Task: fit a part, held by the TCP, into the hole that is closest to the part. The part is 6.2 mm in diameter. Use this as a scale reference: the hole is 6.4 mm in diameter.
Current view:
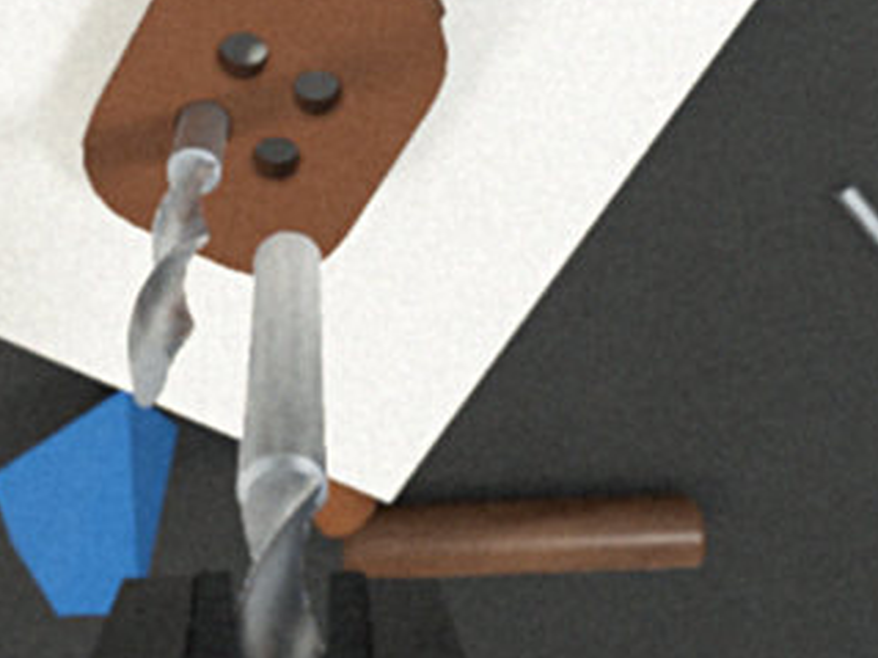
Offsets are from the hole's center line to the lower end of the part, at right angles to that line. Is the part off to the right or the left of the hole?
It's off to the left.

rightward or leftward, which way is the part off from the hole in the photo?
leftward
